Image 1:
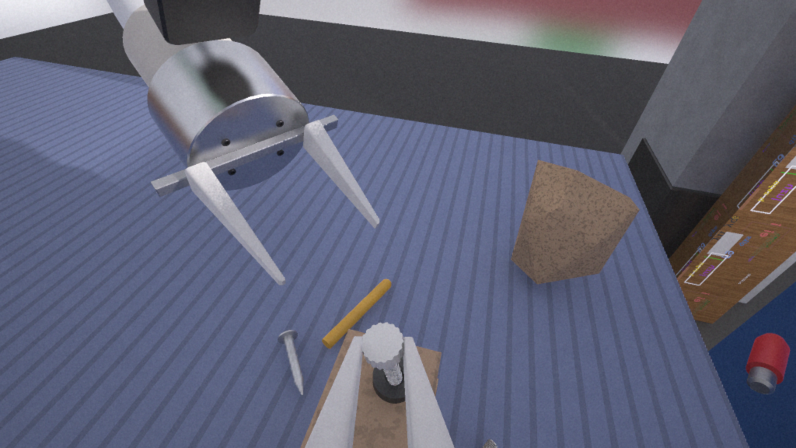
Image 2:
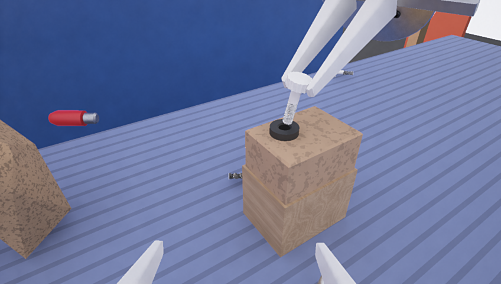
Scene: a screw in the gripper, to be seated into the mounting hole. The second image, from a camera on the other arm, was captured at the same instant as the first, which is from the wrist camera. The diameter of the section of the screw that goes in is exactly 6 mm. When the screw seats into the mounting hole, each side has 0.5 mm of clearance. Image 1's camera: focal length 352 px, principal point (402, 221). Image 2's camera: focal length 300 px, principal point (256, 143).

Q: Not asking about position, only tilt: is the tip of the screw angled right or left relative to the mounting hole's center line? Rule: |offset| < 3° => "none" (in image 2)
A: left
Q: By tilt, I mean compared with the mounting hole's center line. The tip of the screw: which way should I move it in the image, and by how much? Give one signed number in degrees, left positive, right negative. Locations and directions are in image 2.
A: -10°
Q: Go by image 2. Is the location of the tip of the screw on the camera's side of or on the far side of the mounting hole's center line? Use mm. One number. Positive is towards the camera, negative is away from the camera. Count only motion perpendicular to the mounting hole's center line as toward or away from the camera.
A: -1.8
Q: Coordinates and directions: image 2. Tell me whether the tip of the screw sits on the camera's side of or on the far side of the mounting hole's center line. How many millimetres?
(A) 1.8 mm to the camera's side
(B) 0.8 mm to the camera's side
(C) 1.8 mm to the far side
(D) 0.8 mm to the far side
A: C
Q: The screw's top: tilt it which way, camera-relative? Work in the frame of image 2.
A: Away from the camera.
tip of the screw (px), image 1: (395, 377)
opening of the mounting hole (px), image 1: (395, 375)
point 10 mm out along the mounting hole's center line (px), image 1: (396, 363)
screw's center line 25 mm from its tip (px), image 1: (384, 348)
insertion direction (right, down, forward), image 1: [-0.05, 0.75, 0.66]
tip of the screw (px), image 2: (287, 121)
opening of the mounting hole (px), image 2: (284, 126)
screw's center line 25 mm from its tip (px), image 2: (297, 85)
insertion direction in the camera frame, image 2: [-0.01, 0.82, 0.58]
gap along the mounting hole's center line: 2.4 mm
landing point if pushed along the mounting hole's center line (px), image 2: (286, 125)
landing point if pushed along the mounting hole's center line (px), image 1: (394, 380)
